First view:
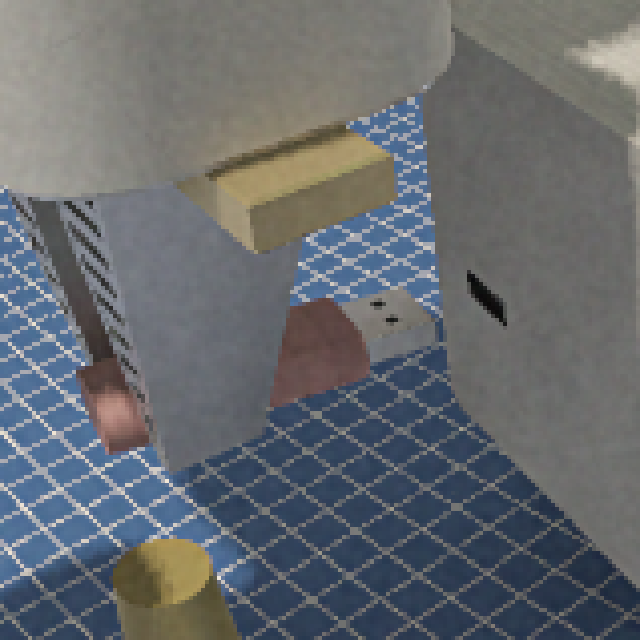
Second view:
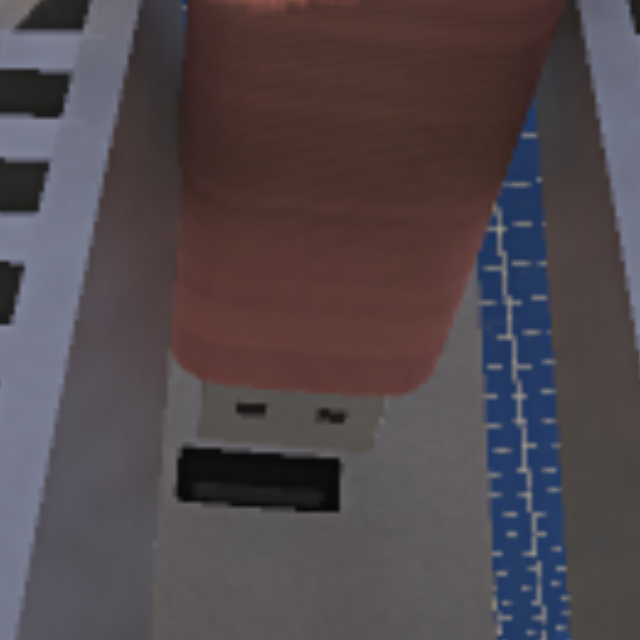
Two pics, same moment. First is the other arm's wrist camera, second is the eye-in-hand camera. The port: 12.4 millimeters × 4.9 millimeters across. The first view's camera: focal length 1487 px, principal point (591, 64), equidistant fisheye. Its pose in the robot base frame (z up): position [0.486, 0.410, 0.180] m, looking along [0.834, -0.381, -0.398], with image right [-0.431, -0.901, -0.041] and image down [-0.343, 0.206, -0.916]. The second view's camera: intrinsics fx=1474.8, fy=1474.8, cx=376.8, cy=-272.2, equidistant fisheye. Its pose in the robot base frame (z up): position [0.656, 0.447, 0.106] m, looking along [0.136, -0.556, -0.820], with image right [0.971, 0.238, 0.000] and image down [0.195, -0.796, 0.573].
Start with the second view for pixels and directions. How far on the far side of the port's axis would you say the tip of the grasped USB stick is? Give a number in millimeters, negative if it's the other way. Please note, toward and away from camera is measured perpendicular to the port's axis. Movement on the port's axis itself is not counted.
0
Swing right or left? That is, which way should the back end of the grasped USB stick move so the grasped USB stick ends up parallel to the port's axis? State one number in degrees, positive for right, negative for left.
-1
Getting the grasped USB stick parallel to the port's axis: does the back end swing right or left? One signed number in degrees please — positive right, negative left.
-1
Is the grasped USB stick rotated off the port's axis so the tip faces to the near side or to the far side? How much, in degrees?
2 deg to the far side
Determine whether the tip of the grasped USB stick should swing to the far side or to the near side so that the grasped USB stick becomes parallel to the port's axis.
near side
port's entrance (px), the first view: (486, 297)
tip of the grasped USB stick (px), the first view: (419, 314)
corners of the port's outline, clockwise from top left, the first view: (466, 268), (504, 302), (506, 328), (469, 293)
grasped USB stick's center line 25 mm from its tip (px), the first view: (268, 359)
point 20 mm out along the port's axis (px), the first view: (371, 338)
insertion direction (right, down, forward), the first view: [0.84, -0.24, 0.48]
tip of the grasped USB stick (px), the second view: (285, 420)
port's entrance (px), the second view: (259, 480)
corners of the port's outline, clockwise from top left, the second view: (179, 445), (341, 458), (340, 513), (174, 500)
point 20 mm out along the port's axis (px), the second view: (277, 350)
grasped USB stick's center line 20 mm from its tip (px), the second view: (316, 273)
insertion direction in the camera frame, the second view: [-0.12, 0.81, 0.57]
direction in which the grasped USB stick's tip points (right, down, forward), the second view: [-0.14, 0.80, 0.59]
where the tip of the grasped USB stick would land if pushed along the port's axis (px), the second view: (274, 486)
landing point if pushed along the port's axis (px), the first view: (482, 292)
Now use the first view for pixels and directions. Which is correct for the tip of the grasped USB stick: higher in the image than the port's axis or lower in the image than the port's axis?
higher
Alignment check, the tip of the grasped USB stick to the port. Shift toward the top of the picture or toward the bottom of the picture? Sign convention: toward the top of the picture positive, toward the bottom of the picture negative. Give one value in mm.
-1
